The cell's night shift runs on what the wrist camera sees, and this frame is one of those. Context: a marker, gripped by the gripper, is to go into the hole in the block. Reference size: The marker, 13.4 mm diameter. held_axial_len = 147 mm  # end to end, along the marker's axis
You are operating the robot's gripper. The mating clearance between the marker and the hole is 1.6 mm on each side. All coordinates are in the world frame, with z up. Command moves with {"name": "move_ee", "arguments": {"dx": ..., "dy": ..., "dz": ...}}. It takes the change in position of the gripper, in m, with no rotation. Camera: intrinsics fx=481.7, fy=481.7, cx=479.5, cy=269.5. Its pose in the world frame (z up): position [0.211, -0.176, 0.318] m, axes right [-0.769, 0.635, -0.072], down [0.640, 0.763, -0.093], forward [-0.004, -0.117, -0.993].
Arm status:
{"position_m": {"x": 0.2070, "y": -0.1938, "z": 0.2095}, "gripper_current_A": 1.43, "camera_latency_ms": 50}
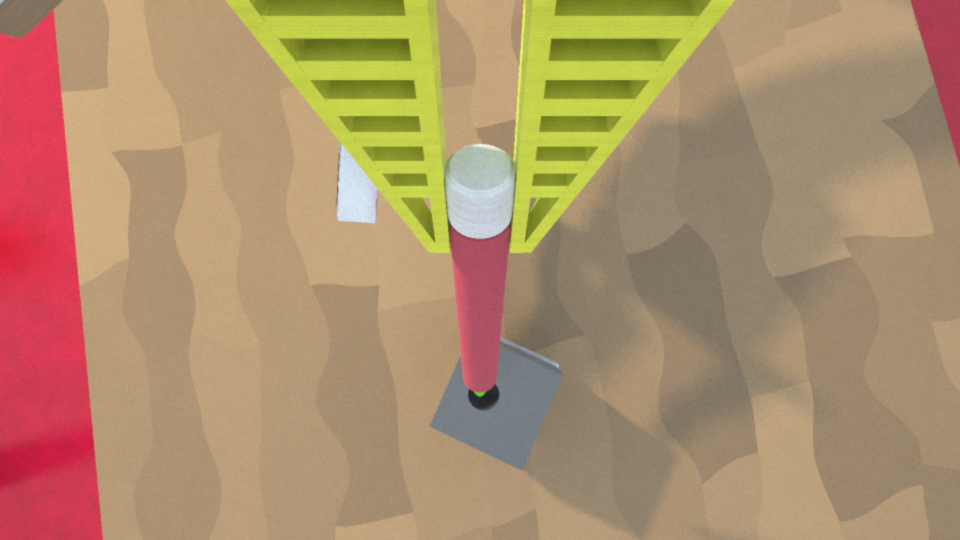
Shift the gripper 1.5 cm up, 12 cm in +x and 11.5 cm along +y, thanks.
{"name": "move_ee", "arguments": {"dx": 0.1200, "dy": 0.1150, "dz": 0.0150}}
